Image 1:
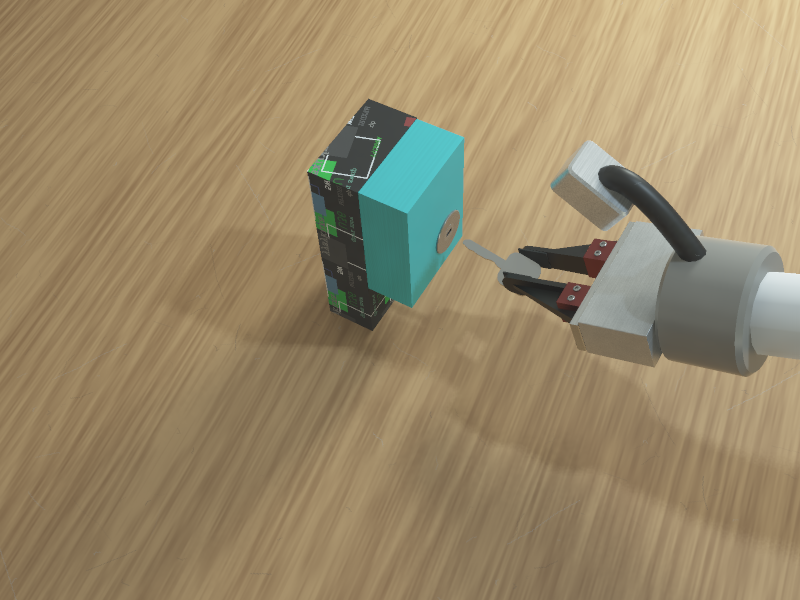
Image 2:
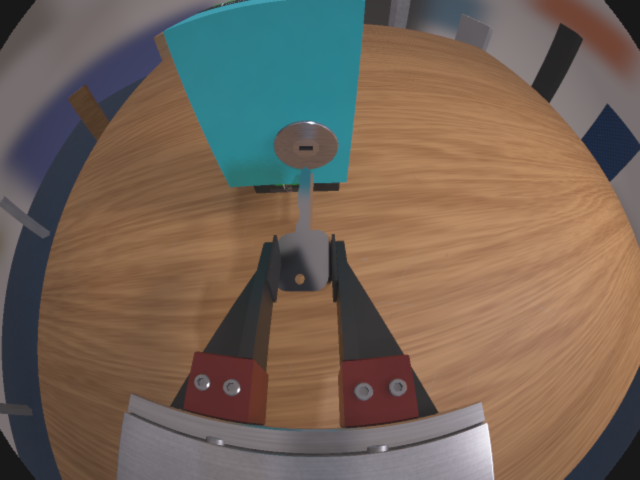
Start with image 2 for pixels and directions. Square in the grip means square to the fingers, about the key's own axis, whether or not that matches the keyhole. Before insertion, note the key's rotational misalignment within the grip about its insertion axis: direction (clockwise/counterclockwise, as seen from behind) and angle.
Counterclockwise, 24°
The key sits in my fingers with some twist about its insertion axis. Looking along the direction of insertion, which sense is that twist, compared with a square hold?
Counterclockwise
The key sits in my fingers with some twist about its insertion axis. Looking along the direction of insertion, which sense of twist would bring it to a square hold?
Clockwise
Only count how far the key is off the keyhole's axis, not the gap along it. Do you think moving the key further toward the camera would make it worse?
No
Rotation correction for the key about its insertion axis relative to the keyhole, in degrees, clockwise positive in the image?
+24
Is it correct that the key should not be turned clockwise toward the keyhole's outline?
No
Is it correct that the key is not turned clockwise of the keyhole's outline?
Yes
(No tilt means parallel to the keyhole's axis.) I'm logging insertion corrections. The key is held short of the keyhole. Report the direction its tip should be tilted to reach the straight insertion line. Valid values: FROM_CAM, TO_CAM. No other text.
FROM_CAM
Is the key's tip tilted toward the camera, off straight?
Yes.
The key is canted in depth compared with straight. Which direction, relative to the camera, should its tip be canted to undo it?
Away from the camera
